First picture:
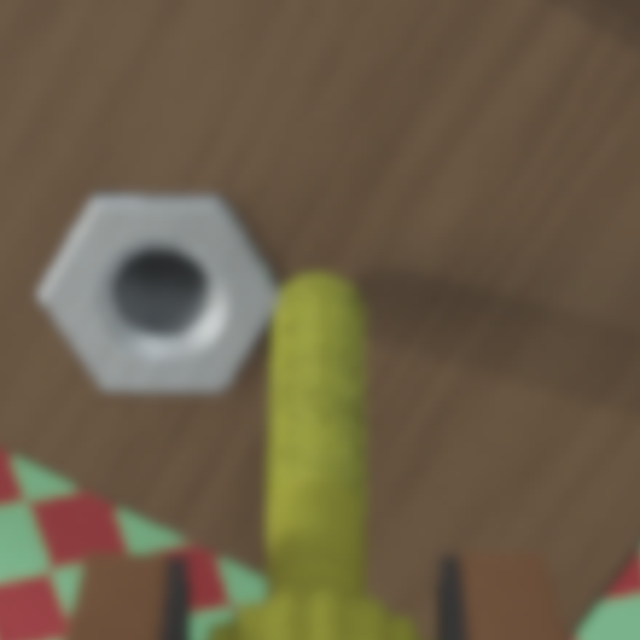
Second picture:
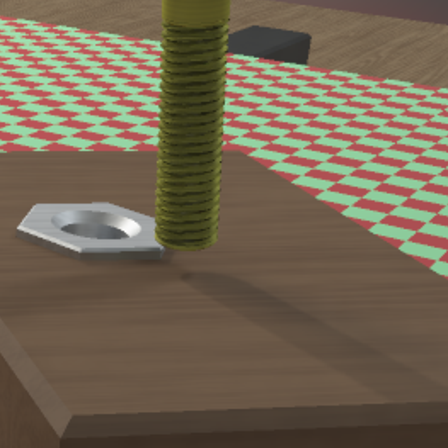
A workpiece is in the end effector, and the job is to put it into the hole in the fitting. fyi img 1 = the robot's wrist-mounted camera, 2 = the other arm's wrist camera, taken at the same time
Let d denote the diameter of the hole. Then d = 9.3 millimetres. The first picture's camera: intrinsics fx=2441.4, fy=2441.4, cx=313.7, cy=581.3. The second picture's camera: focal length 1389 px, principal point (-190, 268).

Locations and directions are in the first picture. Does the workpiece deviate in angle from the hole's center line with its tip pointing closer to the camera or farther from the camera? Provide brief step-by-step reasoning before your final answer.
Tip at (318, 309)
30 mm back along its center line: (316, 523)
If it were straight, that would be at (318, 476)
The difference has a component of 49.1 px farther from the camera
At about 10.94 px/mm, that's 49.1 / 10.94 = 4.5 mm
Its tail end leans asin(4.5 / 30) = 9° that way, so its tip points closer to the camera
So: Closer
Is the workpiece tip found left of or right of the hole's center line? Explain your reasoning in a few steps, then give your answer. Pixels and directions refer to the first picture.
Tip at (318, 309), hole at (160, 299)
Gap along the axis ≈ 2.2 mm
Pushed straight in, it lands at (318, 298)
Its miss has a component of 157.5 px right
Scale that way ≈ 11.16 px/mm
Offset = 157.5 / 11.16 = 14.1 mm
So: Right
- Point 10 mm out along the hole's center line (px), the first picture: (154, 349)
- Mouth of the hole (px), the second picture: (95, 224)
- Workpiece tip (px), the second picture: (185, 238)
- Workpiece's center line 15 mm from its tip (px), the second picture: (190, 127)
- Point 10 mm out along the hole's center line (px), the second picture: (104, 152)
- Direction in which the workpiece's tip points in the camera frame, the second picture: [0.08, 0.90, 0.44]
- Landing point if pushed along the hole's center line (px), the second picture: (183, 254)
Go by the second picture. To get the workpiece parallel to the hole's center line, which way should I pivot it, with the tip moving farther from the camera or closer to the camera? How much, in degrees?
7° closer
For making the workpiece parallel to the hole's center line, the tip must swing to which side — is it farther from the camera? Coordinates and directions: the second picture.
No
